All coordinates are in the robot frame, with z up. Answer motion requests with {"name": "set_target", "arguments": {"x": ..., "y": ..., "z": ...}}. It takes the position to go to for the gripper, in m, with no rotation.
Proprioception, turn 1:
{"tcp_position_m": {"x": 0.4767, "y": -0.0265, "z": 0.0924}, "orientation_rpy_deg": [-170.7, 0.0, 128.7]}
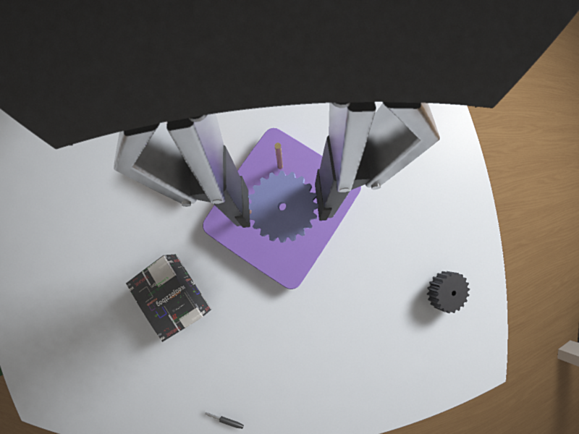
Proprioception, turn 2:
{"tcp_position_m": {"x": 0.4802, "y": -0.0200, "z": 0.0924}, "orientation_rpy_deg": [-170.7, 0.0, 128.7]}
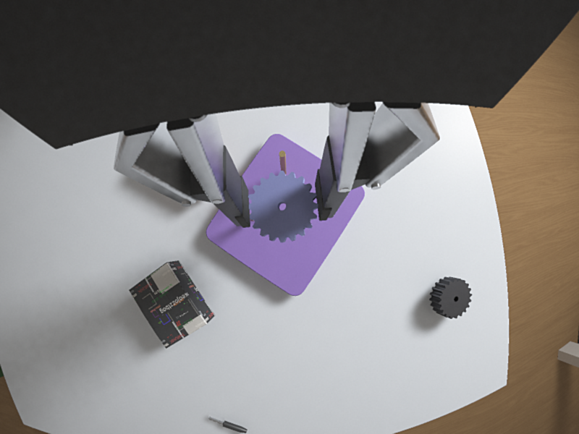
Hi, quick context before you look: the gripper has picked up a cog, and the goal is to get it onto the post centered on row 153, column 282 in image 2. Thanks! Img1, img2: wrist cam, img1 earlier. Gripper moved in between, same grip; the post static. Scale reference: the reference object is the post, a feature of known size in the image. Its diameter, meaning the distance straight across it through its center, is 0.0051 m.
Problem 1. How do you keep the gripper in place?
{"name": "set_target", "arguments": {"x": 0.4802, "y": -0.0200, "z": 0.0924}}
